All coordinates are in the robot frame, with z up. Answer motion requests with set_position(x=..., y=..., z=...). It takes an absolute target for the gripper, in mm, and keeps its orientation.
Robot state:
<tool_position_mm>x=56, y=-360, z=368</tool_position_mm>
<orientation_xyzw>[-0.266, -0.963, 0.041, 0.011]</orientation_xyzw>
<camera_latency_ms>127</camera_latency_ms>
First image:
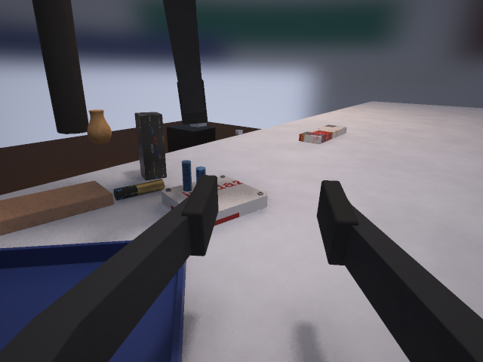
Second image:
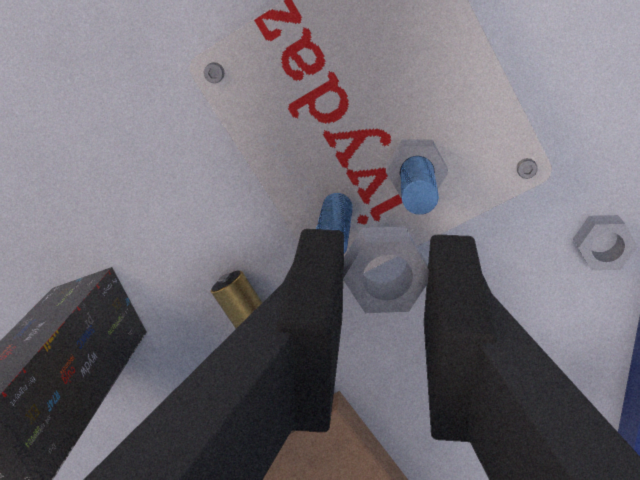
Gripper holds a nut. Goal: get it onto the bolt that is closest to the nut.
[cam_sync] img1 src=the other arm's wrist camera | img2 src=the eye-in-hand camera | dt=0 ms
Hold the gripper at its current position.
set_position(x=56, y=-360, z=368)
